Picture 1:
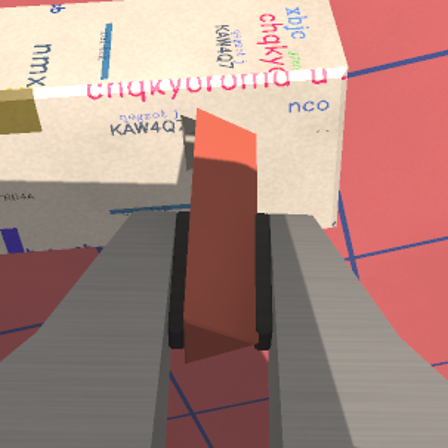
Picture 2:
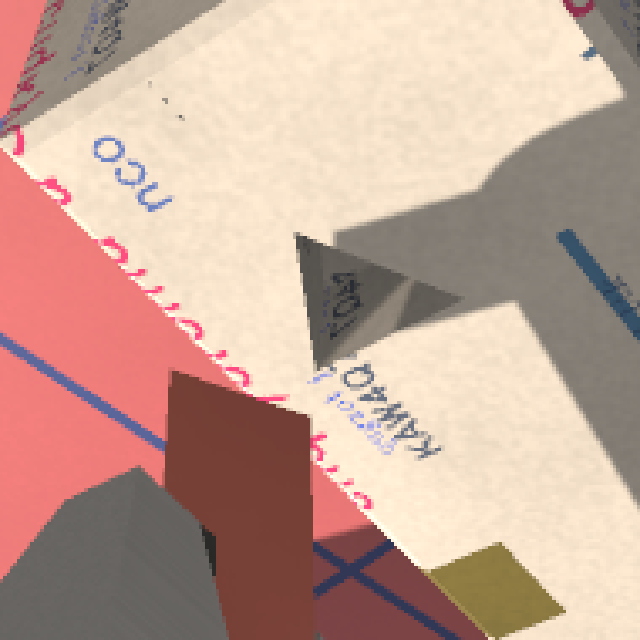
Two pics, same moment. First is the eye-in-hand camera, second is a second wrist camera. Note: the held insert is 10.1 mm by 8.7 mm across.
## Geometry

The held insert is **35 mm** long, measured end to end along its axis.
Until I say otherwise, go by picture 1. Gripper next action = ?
Tilt the held insert's rear end 5° right and 3° closer to the camera, pivoting on its tip. Turn it 4° counterclockwise, as seen from its rear end. Shift the held insert 1.8 mm left and 9.0 mm farther from the camera. Then slide it straight in.
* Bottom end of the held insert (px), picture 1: (216, 131)
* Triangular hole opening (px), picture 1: (205, 142)
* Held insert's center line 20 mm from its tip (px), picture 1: (212, 240)
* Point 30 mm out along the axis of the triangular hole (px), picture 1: (215, 292)
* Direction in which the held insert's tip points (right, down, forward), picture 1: [-0.01, -0.71, 0.70]
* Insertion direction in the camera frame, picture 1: [-0.10, -0.67, 0.74]
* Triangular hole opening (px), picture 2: (358, 302)
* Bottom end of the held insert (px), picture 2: (222, 418)
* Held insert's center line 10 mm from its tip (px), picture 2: (219, 534)
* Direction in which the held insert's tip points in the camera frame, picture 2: [-0.01, -0.71, 0.70]
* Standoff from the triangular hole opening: 7.9 mm
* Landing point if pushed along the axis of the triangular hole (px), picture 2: (236, 338)
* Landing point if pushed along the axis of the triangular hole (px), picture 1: (214, 98)
